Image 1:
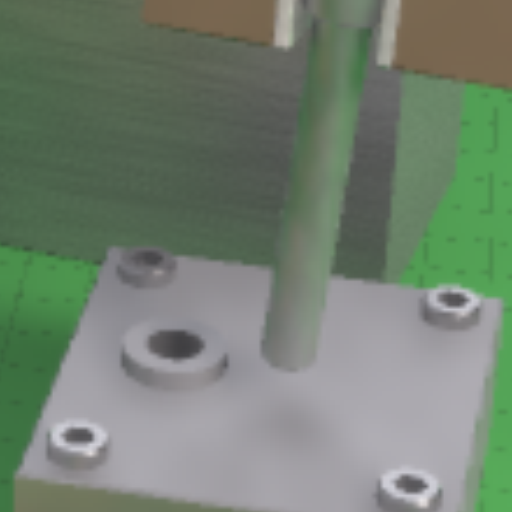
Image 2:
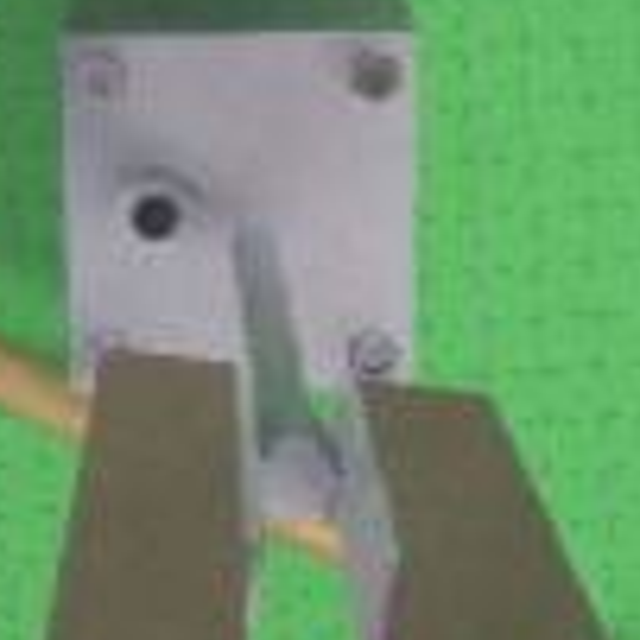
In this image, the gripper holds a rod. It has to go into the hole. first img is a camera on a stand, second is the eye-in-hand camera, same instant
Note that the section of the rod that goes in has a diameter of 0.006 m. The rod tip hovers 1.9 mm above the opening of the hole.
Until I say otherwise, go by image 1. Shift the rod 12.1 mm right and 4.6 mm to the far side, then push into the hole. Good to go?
No. That move goes the wrong way. Tilt the rod's tail end 4 deg left, pivoting on its tip. Move the rod 12.1 mm left and 4.6 mm to the far side. Then push it straight in.
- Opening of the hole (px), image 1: (175, 344)
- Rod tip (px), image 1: (287, 359)
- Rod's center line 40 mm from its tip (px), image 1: (342, 28)
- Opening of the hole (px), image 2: (155, 218)
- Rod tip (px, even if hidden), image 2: (254, 246)
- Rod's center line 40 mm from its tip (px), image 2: (286, 433)
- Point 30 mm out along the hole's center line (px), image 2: (139, 340)
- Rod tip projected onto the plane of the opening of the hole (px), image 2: (254, 239)
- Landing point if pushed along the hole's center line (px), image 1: (286, 374)
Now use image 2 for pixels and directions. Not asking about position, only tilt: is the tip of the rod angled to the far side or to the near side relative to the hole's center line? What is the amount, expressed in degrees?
Near side, 1 deg
